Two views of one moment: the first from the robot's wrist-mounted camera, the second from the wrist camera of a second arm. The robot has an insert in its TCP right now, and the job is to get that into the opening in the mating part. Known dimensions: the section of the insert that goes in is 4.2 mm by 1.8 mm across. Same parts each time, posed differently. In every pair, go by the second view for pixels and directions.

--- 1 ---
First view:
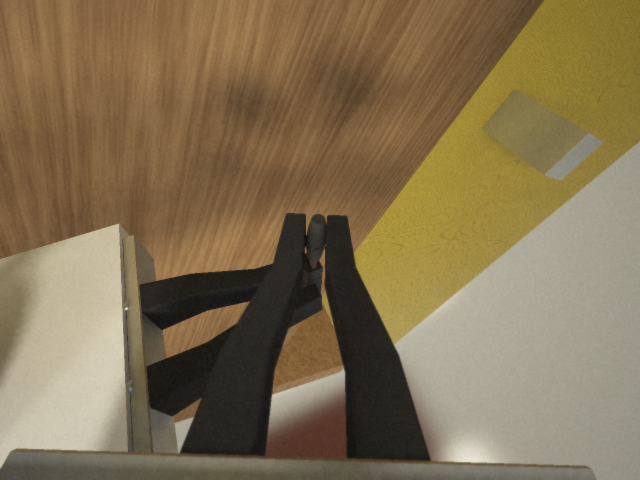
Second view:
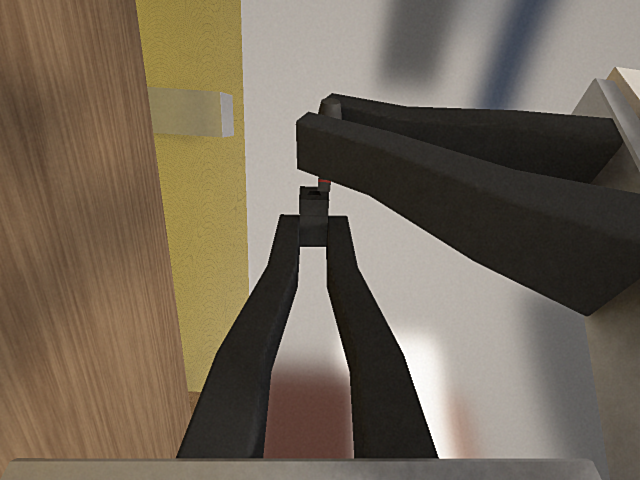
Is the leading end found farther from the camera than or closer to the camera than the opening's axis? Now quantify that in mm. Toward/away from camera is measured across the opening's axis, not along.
0 mm

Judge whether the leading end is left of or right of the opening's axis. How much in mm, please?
right, 3 mm

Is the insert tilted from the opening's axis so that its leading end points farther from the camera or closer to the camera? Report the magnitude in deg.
closer, 2°
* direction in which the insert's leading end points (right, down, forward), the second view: [-0.06, 0.73, 0.69]
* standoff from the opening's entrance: 2 mm

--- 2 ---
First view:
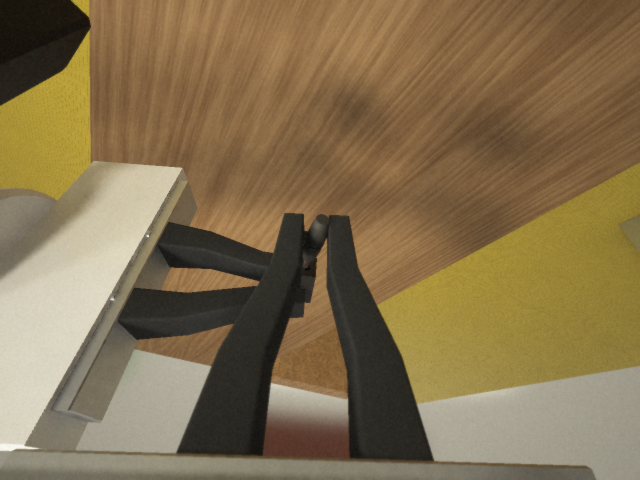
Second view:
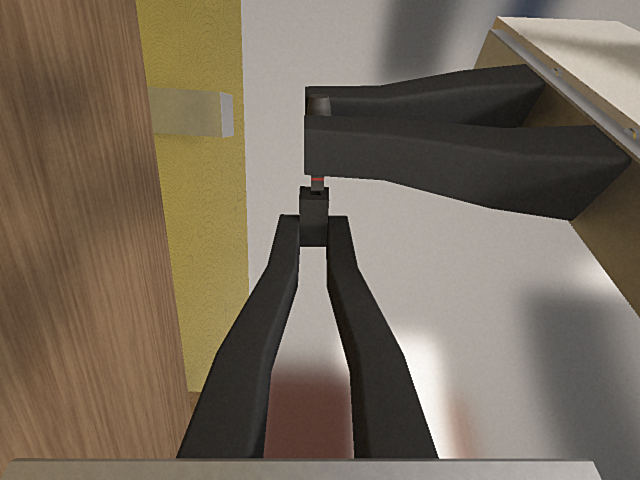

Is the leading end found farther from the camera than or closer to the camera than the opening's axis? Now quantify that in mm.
closer, 1 mm

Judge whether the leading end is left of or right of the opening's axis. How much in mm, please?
right, 1 mm

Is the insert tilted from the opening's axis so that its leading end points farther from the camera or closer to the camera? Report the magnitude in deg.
closer, 7°
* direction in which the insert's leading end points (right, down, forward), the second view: [-0.03, 0.78, 0.62]
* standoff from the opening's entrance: 2 mm
